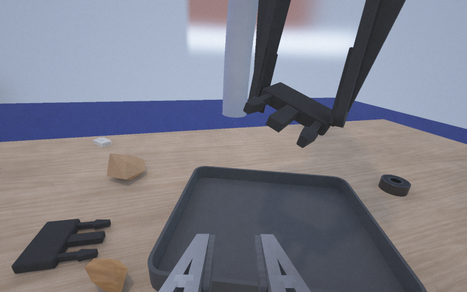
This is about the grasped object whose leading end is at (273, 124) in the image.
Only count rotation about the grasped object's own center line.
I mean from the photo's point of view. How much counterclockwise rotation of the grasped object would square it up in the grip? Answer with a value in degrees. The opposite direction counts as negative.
20.5
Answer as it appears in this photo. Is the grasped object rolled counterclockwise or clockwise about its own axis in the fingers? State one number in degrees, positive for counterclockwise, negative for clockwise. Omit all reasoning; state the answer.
-20.5
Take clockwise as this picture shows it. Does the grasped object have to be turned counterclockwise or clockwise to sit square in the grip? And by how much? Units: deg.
counterclockwise, 20.5°
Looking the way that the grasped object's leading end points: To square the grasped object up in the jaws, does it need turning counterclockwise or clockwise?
clockwise
